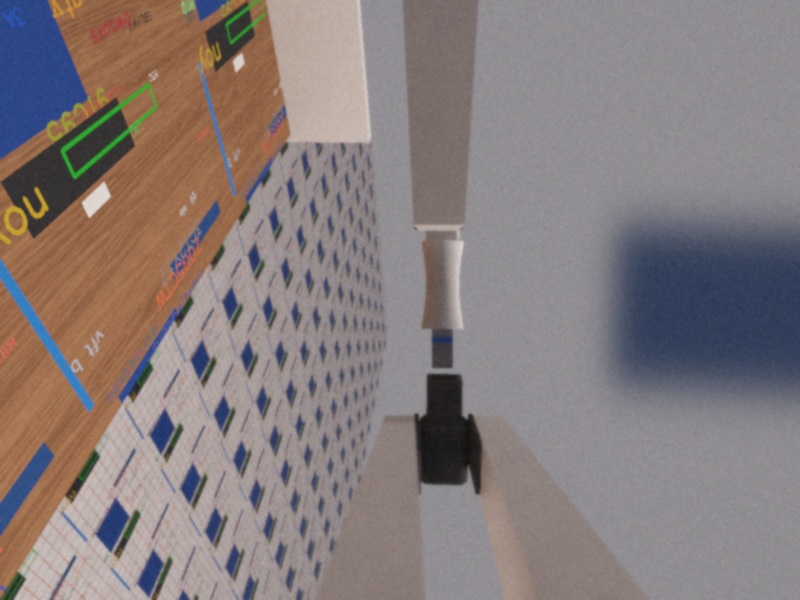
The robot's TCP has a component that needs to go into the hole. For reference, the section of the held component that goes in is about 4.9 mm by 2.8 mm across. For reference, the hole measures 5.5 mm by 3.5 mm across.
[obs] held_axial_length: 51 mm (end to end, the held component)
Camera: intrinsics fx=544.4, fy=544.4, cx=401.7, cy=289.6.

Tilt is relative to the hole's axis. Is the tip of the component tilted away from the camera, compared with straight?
No

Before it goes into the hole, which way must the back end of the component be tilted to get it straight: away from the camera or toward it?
The back end must be tilted 12° toward the camera.

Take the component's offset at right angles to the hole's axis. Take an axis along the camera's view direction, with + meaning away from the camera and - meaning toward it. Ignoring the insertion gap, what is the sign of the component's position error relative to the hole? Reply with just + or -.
+

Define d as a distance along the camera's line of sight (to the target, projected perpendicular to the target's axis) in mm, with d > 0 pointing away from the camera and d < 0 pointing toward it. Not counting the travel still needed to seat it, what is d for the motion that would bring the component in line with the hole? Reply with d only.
-5.6
